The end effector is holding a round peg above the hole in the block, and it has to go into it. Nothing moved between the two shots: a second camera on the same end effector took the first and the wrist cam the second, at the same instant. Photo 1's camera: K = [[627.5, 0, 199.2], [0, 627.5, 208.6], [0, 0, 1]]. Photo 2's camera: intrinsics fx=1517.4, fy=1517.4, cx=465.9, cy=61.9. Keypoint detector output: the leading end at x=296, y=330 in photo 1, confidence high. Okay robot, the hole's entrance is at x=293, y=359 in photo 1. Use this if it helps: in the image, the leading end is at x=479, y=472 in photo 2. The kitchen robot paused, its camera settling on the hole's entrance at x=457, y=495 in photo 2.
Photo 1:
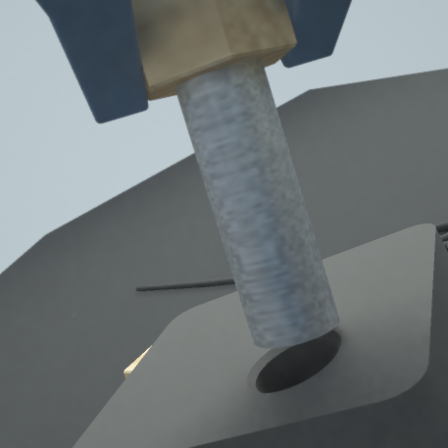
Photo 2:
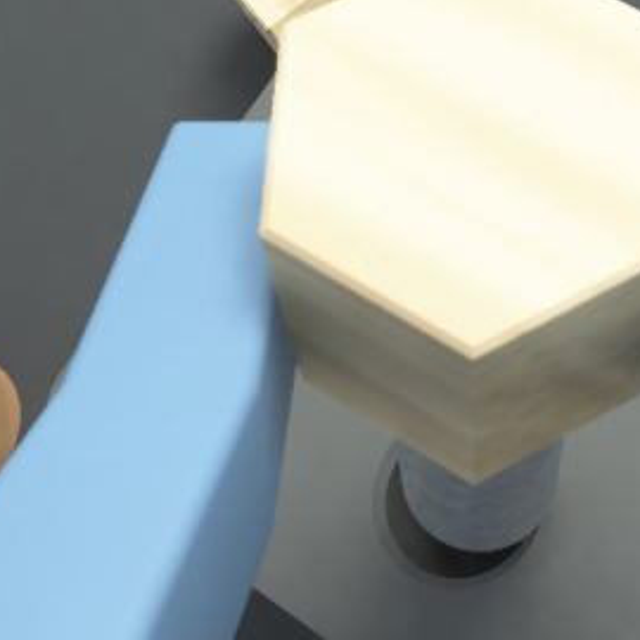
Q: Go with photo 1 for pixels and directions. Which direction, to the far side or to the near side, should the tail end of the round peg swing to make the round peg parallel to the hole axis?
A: near side

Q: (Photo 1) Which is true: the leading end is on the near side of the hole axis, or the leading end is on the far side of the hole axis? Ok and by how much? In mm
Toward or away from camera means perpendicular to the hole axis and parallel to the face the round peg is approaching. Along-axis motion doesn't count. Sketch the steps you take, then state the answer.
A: Photo 1: leading end at x=296, y=330, hole at x=293, y=359
Photo 2: leading end at x=479, y=472, hole at x=457, y=495
Let g be the gap along the axis, d the offset away from photo 1's camera, and s the offset to the right in photo 1
s ≈ 3.1 mm
In photo 1 it looks 4.3 mm out along the axis: 0.91 g + 0.41 d - 0.01 s = 4.3
In photo 2 it looks -3.3 mm across the axis (down is positive): -0.81 d - 0.59 s = -3.3
Solving: g = 3.9 mm, d = 1.8 mm
Answer: 1.8 mm to the far side
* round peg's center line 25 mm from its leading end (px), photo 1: x=256, y=198
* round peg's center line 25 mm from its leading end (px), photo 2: x=479, y=391
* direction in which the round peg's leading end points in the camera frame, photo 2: [0.01, 0.52, 0.86]
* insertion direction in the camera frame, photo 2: [0.22, 0.46, 0.86]
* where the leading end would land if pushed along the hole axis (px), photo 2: x=487, y=480
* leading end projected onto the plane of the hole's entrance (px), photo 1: x=305, y=347

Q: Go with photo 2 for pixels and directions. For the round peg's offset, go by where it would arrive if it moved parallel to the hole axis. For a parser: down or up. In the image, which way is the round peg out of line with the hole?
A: up

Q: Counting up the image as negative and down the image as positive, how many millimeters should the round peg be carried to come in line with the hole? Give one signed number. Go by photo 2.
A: +1.5 mm
